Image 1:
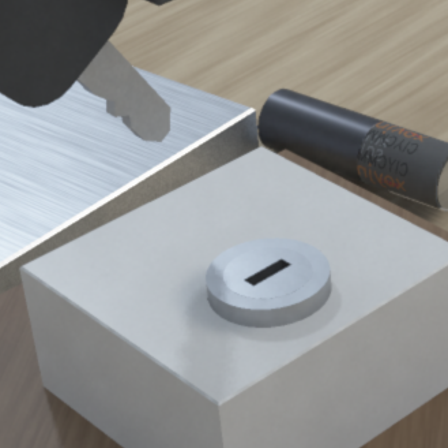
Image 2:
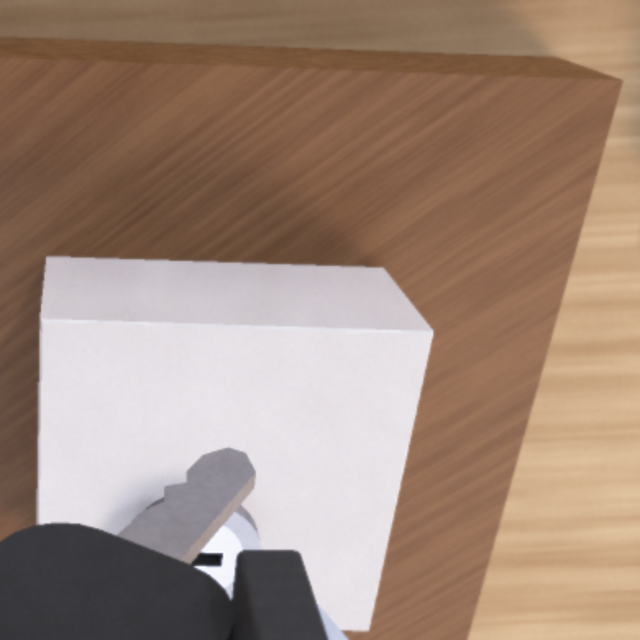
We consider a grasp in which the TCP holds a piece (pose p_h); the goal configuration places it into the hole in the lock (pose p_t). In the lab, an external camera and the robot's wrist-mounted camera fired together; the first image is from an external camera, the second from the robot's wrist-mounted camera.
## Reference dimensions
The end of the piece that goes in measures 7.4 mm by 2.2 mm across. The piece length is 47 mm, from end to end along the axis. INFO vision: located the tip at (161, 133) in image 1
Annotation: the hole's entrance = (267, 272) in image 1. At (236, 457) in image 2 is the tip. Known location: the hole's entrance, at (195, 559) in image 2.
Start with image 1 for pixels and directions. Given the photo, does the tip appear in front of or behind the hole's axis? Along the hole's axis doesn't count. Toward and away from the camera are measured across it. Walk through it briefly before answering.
Image 1: tip at (161, 133), hole at (267, 272)
Image 2: tip at (236, 457), hole at (195, 559)
Let g be the gap along the axis, d the offset away from image 1's camera, and s the offset to the right in image 1
s ≈ -13.6 mm
In image 1 it looks 23.0 mm out along the axis: 0.82 g + 0.57 d + 0.02 s = 23.0
In image 2 it looks -10.7 mm out along the axis: 0.61 g - 0.53 d + 0.59 s = -10.7
Solving: g = 13.8 mm, d = 21.0 mm
Final answer: behind
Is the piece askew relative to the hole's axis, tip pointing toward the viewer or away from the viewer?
away
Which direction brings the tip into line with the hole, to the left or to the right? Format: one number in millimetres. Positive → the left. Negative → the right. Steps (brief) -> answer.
Tip at (161, 133), hole at (267, 272)
Gap along the axis ≈ 13.9 mm
Pushed straight in, it lands at (171, 209)
Its miss has a component of 88.2 px to the left
Scale that way ≈ 6.48 px/mm
Offset = 88.2 / 6.48 = 13.6 mm
Final answer: -13.6
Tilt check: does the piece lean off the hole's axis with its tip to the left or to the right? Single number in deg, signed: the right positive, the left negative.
24
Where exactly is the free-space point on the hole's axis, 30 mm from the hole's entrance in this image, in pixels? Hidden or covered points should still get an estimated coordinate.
(250, 95)
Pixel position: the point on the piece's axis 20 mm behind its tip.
(93, 62)
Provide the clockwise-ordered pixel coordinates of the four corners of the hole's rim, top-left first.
(243, 280), (281, 258), (292, 264), (253, 286)
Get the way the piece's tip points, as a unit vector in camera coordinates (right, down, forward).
[0.39, 0.48, 0.78]
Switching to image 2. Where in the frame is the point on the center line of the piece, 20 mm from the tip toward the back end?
(152, 549)
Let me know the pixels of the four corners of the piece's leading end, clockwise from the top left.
(228, 447), (246, 452), (244, 468), (226, 462)
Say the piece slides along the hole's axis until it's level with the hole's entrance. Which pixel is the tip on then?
(221, 401)
